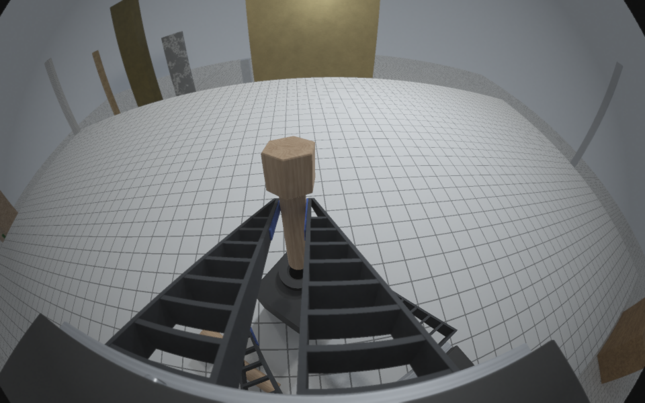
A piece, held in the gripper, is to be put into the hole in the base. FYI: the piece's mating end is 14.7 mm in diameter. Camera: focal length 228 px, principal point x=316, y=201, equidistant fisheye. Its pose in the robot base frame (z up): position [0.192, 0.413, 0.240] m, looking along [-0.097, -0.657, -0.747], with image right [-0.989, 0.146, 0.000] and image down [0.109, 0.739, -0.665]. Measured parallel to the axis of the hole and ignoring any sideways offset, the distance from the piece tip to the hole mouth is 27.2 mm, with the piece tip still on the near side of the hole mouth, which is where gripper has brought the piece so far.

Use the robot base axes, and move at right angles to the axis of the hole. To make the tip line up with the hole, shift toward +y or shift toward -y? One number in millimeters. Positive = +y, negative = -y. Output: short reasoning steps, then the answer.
Move to the right ≈ -1.7 mm, along [-1.00, -0.04, 0.00]
Move away from the viewer ≈ 5.6 mm, along [0.04, -1.00, 0.00]
y: -1.7 × -0.04 + 5.6 × -1.0 = -5.5 mm
So: -5.5
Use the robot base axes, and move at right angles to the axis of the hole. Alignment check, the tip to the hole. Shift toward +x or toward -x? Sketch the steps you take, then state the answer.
Move to the right ≈ -1.7 mm, along [-1.00, -0.04, 0.00]
Move away from the viewer ≈ 5.6 mm, along [0.04, -1.00, 0.00]
x: -1.7 × -1.0 + 5.6 × 0.04 = 1.9 mm
So: +x
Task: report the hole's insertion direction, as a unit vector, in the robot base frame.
[0.00, 0.00, -1.00]
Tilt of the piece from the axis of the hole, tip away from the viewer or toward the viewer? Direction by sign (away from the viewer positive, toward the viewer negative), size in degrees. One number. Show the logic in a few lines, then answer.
If it were straight, the piece would be seen about 27° from end-on
It's seen about 36° from end-on
Its rear end leans 36 - 27 = 9° away from the viewer, so its tip points toward the viewer
So: -9
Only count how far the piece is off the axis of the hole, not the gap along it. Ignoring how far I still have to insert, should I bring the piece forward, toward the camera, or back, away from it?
I should bring it back.
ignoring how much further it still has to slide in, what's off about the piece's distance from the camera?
it's too close
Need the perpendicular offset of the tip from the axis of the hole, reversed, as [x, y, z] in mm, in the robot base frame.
[1.9, -5.5, 0.0]
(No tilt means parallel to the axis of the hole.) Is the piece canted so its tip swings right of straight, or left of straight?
Left
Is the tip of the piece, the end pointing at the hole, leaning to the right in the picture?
No
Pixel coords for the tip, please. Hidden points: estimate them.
x=298, y=261
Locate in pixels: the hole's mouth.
x=297, y=270
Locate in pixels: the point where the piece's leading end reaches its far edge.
x=297, y=253
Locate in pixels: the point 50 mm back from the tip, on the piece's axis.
x=293, y=209
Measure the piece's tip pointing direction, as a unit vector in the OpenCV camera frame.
[0.00, 0.78, 0.63]
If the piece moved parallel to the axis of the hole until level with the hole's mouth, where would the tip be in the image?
x=300, y=276
